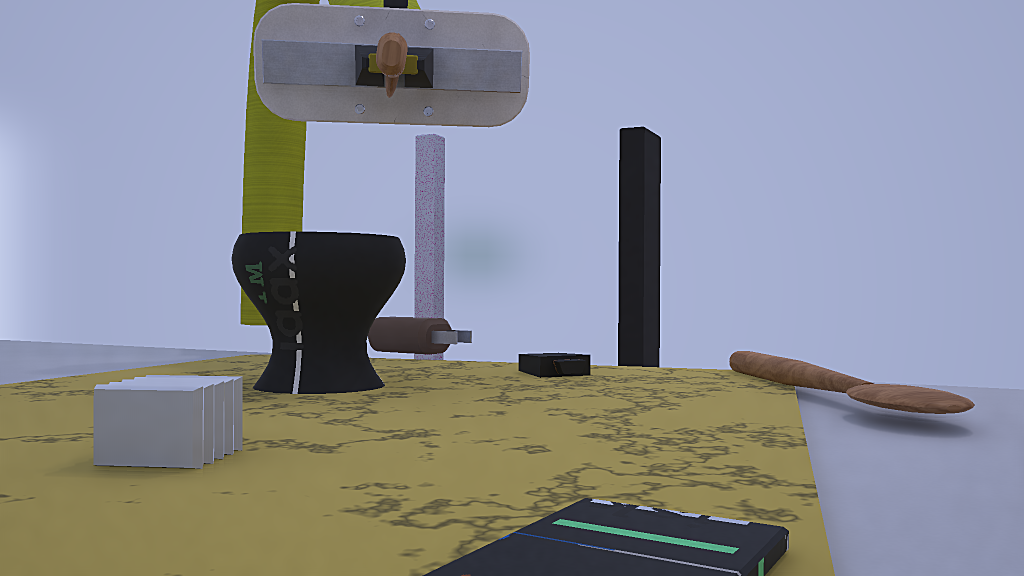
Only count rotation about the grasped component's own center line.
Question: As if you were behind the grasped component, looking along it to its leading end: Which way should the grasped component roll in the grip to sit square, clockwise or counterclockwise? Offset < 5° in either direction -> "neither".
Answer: Clockwise
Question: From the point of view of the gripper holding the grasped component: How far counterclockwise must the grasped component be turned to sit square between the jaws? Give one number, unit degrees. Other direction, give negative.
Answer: -8
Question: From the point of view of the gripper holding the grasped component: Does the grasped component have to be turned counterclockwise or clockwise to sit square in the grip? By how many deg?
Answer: Clockwise, 8°
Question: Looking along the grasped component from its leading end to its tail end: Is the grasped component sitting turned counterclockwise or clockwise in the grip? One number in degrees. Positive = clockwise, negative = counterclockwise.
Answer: 8
